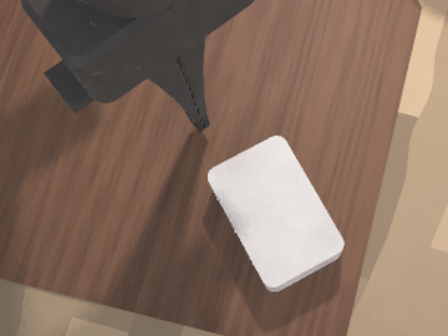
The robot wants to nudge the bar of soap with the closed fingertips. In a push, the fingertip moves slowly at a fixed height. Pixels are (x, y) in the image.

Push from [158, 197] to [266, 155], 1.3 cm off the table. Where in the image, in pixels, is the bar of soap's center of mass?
[275, 214]

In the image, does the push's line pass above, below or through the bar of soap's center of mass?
Above it

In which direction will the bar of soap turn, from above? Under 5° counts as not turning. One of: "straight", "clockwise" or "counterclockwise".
clockwise
